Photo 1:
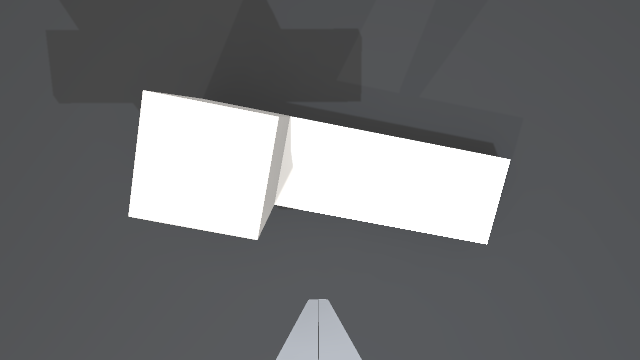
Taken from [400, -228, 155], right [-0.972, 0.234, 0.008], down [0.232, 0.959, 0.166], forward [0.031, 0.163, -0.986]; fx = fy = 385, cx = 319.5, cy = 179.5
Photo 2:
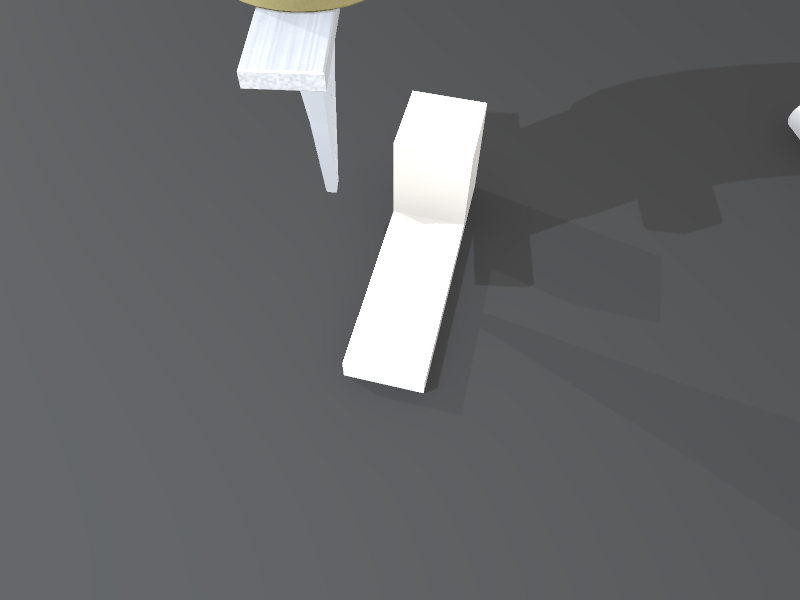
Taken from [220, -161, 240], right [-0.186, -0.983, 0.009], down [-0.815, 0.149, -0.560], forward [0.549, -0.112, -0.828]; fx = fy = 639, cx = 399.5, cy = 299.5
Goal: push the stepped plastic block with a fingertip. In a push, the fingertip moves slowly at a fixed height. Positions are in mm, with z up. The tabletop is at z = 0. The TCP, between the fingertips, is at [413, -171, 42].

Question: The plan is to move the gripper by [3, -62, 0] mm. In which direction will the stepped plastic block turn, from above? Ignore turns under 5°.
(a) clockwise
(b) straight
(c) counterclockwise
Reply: b

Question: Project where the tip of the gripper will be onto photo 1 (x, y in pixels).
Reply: [258, 113]

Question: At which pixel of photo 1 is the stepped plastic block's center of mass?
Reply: [282, 165]

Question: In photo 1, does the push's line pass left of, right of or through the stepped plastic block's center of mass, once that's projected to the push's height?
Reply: Through it
